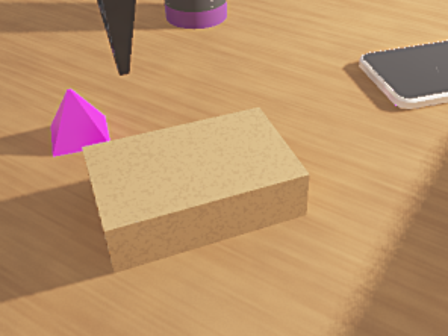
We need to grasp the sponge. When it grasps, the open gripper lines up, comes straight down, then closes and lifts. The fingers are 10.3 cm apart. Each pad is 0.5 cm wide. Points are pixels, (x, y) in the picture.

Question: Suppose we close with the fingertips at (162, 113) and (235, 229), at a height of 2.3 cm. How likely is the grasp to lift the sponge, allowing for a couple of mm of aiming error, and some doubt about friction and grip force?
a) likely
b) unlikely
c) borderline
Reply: a
